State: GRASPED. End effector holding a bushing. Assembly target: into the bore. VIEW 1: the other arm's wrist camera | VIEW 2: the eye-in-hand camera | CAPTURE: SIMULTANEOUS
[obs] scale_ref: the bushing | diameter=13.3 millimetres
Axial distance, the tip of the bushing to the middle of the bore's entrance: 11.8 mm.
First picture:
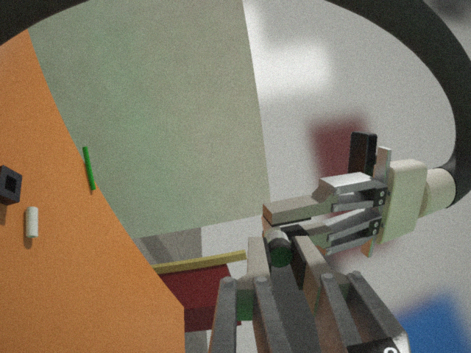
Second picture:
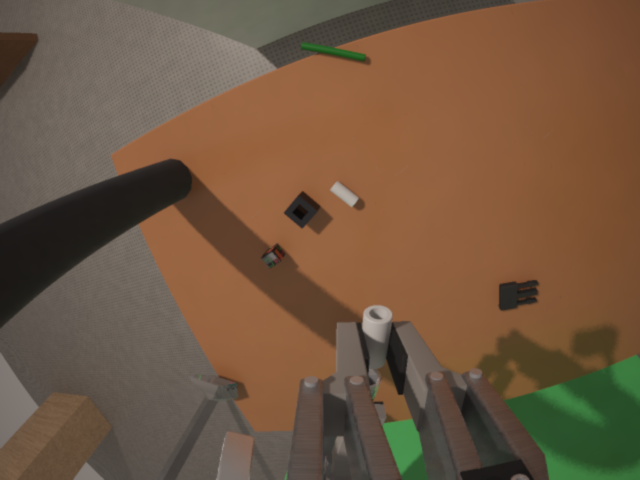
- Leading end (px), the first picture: (273, 235)
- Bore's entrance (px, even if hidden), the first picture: (275, 241)
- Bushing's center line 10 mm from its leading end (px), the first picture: (271, 229)
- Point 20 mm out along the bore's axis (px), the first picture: (272, 230)
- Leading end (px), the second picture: (372, 359)
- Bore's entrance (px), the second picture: (365, 375)
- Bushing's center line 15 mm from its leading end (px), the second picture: (375, 337)
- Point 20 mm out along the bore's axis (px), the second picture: (374, 348)
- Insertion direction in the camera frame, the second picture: [-0.13, 0.89, 0.44]
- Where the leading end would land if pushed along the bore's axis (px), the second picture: (367, 374)
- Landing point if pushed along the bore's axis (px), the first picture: (275, 242)
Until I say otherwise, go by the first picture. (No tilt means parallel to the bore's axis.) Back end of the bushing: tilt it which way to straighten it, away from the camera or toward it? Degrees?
Away from the camera, 7.2°
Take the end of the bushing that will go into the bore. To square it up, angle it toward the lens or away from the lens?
Toward the lens
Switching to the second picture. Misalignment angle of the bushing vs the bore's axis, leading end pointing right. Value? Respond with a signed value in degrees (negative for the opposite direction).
7.1
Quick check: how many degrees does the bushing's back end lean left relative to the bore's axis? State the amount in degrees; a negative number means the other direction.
7.1
